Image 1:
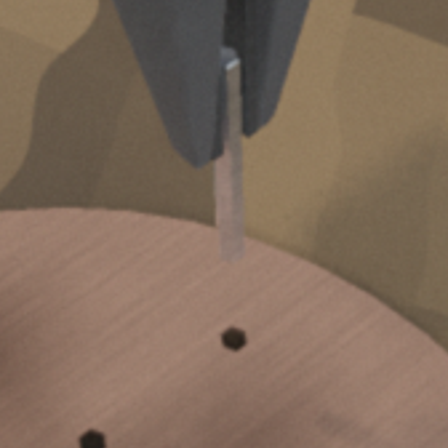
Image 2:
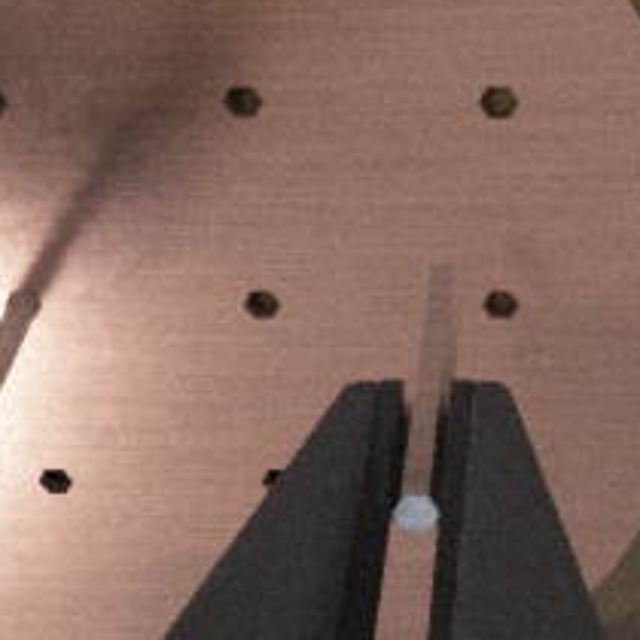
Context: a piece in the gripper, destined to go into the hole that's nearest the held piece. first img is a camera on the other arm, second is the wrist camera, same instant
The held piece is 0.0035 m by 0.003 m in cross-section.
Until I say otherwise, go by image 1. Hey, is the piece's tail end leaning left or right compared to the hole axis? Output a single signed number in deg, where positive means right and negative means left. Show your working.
Tip at (231, 253)
30 mm back along its center line: (224, 78)
If it were straight, that would be at (256, 108)
The difference has a component of 37.4 px left
At about 9.63 px/mm, that's 37.4 / 9.63 = 3.9 mm
Its tail end leans asin(3.9 / 30) = 7° that way, so its tip points right
Final answer: -7

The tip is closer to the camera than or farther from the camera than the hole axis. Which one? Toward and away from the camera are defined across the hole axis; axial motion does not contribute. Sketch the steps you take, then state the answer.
Image 1: tip at (231, 253), hole at (233, 338)
Image 2: tip at (443, 278), hole at (498, 102)
Let g be the gap along the axis, d the offset away from image 1's camera, and s the offset to the right in image 1
s ≈ -2.4 mm
In image 1 it looks 10.1 mm out along the axis: 0.45 g + 0.89 d + 0.01 s = 10.1
In image 2 it looks 14.8 mm out along the axis: 0.5 g - 0.59 d + 0.64 s = 14.8
Solving: g = 28.9 mm, d = -3.2 mm
Final answer: closer

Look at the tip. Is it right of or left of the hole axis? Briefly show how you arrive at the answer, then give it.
Tip at (231, 253), hole at (233, 338)
Gap along the axis ≈ 28.8 mm
Pushed straight in, it lands at (213, 355)
Its miss has a component of 16.9 px left
Scale that way ≈ 7.12 px/mm
Offset = 16.9 / 7.12 = 2.4 mm
Final answer: left

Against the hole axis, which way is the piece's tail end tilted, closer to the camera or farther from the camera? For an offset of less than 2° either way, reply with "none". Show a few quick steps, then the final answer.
Tip at (231, 253)
30 mm back along its center line: (224, 78)
If it were straight, that would be at (256, 108)
The difference has a component of 26.6 px farther from the camera
At about 7.74 px/mm, that's 26.6 / 7.74 = 3.4 mm
Its tail end leans asin(3.4 / 30) = 7° that way, so its tip points closer to the camera
Final answer: farther
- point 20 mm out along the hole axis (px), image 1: (247, 270)
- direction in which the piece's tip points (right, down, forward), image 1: [0.08, 0.62, 0.78]
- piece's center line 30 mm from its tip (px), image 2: (419, 484)
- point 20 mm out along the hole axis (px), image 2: (493, 216)
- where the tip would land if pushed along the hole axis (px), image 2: (458, 104)

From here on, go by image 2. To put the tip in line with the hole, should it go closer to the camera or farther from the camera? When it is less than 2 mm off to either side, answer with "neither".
neither

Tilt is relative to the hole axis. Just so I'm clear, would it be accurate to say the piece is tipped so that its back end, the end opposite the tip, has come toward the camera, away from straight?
Yes

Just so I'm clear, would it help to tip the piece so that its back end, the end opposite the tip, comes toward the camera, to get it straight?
No
